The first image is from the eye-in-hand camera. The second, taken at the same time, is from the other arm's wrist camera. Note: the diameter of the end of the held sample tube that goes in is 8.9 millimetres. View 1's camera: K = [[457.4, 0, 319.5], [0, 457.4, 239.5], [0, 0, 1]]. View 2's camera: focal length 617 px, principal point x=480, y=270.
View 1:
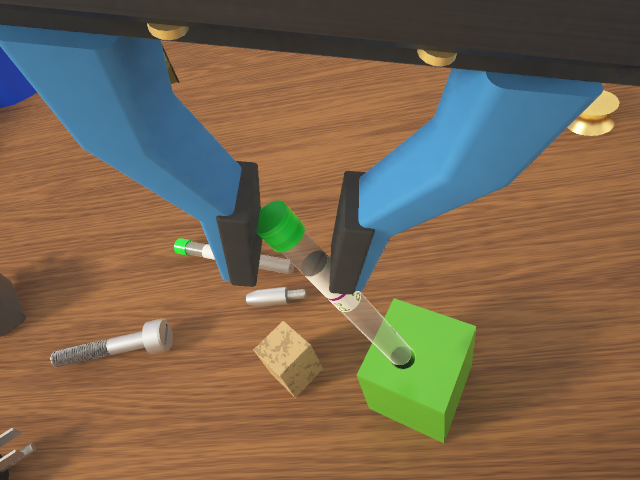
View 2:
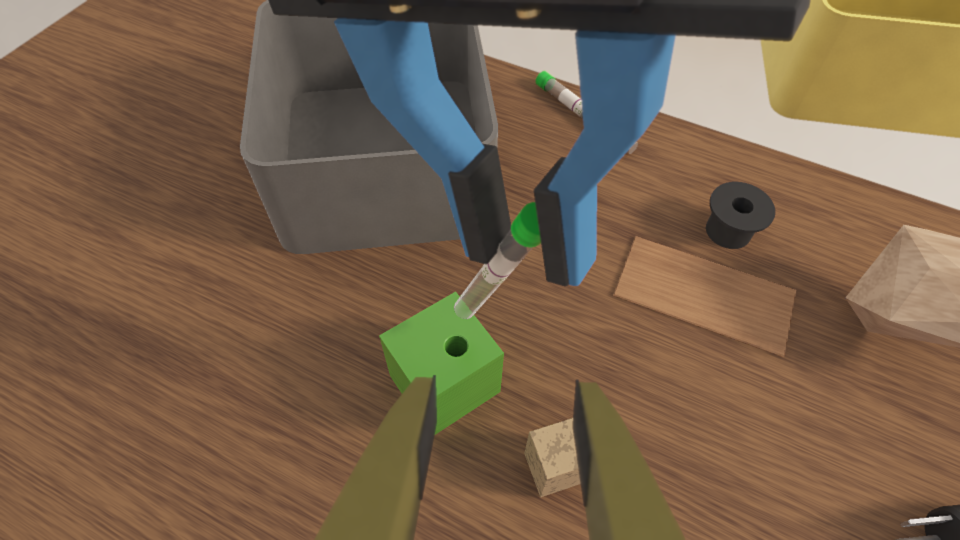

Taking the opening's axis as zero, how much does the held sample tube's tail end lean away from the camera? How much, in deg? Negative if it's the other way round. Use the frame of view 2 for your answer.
-12

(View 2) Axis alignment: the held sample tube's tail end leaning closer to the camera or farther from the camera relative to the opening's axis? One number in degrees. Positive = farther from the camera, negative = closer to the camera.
-12

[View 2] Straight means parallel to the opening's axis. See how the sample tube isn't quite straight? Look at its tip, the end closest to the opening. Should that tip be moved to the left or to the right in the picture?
Right

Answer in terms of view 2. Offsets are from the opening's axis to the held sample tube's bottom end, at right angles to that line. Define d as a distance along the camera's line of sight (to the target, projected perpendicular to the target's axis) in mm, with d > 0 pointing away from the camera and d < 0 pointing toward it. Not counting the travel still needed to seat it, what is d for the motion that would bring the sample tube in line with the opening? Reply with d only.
-7
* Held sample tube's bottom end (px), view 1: x=401, y=354
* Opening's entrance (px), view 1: x=402, y=356
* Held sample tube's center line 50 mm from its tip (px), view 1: x=336, y=286
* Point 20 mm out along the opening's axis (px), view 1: x=399, y=335
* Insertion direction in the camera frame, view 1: [0.21, 0.61, 0.76]
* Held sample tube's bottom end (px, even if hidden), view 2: x=464, y=309
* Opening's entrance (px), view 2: x=456, y=345
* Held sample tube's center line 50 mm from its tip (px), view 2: x=500, y=264
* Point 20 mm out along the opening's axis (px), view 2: x=454, y=323
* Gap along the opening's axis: 19 mm
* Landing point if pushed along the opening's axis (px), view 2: x=464, y=331
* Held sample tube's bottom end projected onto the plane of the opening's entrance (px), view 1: x=404, y=374
